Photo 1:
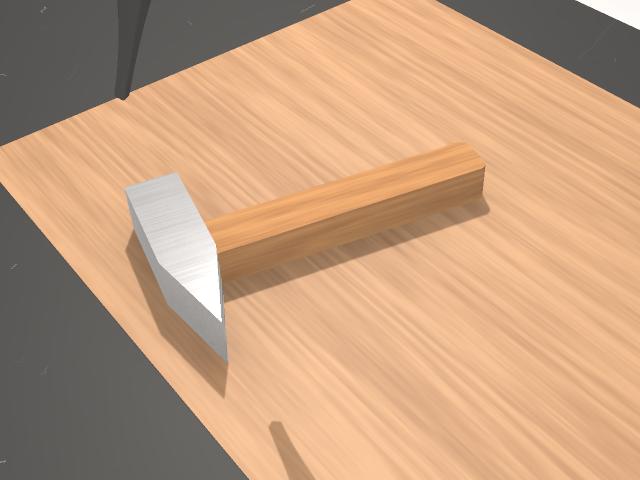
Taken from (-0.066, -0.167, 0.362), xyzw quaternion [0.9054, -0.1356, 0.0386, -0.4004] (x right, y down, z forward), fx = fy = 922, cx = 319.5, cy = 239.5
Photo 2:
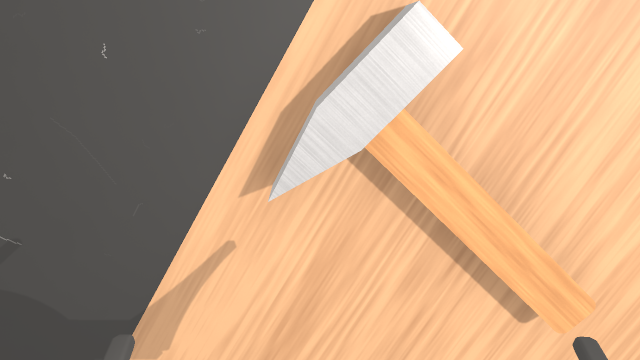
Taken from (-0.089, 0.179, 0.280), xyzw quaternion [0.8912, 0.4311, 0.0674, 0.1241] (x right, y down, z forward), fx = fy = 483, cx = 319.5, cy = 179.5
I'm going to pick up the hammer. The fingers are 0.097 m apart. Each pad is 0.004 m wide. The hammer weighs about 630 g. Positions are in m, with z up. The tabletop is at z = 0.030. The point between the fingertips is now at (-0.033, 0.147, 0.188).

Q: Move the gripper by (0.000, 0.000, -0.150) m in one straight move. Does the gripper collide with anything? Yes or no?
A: Yes

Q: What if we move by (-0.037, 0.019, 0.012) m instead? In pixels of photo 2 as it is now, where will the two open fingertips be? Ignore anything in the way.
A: (36, 171) and (599, 177)

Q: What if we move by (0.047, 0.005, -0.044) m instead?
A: (295, 346) and (589, 348)
